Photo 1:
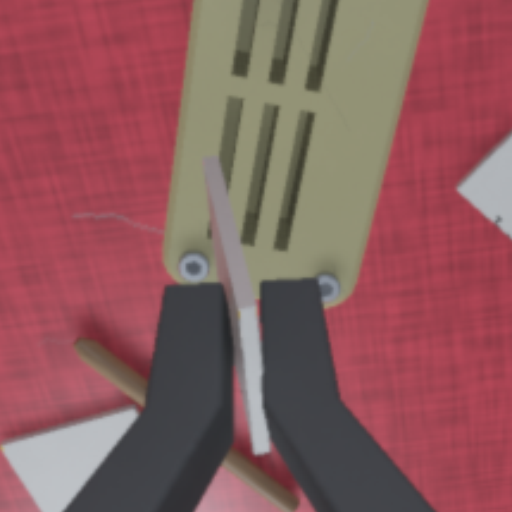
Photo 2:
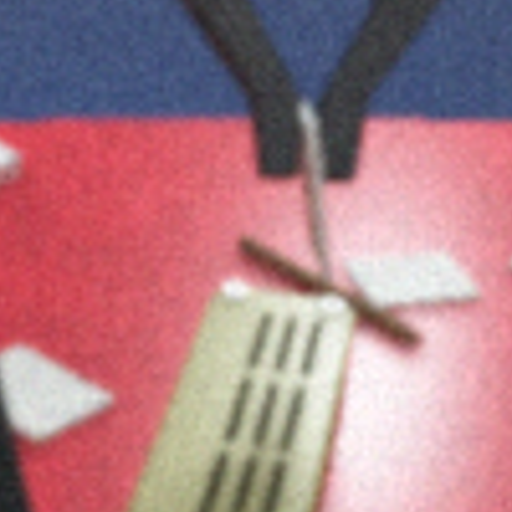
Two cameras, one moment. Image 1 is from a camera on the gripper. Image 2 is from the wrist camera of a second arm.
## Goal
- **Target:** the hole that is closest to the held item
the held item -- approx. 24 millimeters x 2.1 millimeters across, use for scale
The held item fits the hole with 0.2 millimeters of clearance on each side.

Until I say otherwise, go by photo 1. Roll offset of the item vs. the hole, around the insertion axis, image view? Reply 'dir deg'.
ccw 14
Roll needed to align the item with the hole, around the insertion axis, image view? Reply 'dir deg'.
cw 14
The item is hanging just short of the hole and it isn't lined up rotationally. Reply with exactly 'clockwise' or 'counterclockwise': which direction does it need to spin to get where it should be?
clockwise
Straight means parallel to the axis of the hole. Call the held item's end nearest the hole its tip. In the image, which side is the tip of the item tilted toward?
Left
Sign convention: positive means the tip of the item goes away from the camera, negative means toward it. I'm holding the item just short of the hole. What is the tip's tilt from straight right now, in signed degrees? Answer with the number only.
-7
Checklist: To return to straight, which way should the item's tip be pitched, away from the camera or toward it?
The tip should be pitched 7° away from the camera.
